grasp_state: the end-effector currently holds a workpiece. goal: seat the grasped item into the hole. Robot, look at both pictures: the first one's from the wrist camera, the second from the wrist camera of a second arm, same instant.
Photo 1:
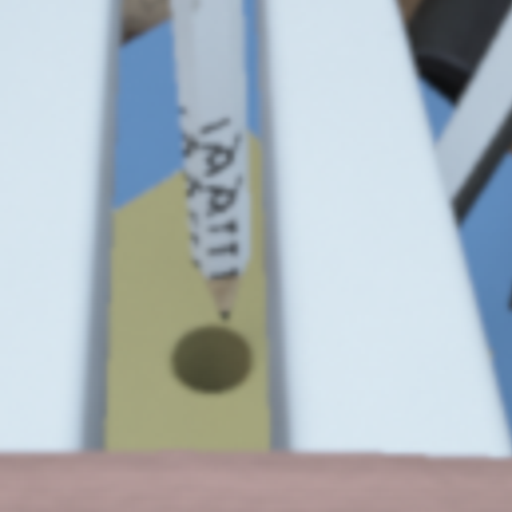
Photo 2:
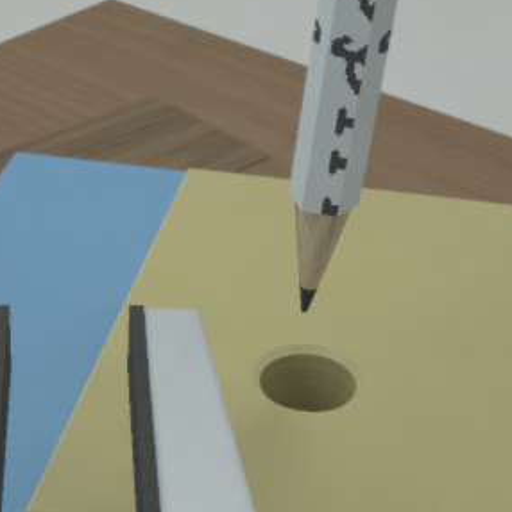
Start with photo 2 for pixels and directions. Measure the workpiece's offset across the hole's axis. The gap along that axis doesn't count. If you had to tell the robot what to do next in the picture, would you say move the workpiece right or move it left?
I'd say move it right.
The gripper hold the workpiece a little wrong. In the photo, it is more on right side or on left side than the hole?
Left side
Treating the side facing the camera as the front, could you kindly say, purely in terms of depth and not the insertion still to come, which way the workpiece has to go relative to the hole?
Toward the back
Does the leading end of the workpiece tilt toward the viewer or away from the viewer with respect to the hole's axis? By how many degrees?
1 degree away
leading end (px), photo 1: [225, 319]
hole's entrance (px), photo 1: [212, 356]
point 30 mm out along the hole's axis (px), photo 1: [212, 245]
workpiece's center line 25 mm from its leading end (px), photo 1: [219, 209]
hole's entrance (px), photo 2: [308, 376]
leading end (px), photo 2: [304, 310]
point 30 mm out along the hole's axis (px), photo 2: [328, 148]
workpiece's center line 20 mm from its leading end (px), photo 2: [331, 154]
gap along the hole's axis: 10.3 mm
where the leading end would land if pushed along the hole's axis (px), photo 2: [298, 383]
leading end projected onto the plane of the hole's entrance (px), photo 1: [224, 354]
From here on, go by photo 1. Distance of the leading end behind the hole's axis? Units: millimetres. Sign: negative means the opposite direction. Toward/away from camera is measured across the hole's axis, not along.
0.3
